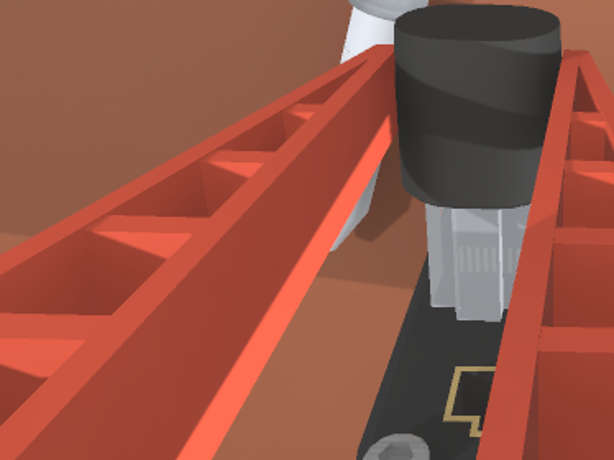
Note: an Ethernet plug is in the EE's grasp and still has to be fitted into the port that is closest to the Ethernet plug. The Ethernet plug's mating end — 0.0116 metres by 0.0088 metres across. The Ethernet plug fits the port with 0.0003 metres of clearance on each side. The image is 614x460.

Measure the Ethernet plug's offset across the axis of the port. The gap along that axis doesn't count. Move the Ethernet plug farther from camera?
No

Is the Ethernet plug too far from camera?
Yes

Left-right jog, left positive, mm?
-2.3 mm

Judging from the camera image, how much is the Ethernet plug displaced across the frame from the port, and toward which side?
2.3 mm toward the left
